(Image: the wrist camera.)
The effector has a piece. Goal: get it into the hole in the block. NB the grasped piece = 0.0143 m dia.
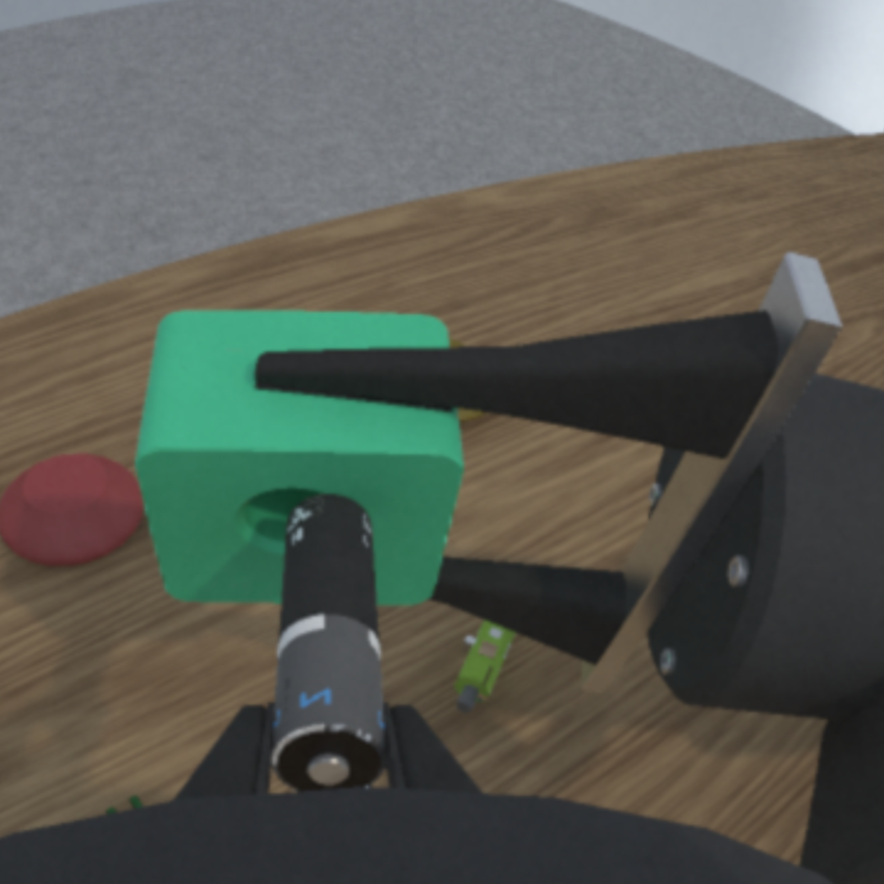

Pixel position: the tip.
[329, 528]
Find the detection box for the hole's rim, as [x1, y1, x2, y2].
[244, 493, 343, 550]
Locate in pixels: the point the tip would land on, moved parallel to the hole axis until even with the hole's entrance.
[329, 507]
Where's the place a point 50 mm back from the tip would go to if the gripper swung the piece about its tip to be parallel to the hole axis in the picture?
[328, 825]
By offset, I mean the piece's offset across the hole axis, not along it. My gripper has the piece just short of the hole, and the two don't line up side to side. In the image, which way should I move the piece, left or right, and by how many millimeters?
Left, 6.0 mm
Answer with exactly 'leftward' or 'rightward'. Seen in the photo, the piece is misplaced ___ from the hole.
rightward
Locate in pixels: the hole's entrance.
[293, 523]
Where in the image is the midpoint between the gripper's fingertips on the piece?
[328, 719]
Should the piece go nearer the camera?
No
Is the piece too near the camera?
Yes
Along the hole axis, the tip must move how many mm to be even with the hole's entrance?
4.3 mm
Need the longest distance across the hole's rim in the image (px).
100 px
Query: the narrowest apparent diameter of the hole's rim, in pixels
56 px
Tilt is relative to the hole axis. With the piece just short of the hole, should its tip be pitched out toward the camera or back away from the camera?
Out toward the camera
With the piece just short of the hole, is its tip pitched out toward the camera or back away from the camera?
Back away from the camera
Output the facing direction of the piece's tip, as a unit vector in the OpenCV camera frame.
[0.01, -0.63, 0.77]
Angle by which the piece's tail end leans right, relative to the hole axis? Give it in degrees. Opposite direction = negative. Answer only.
-1
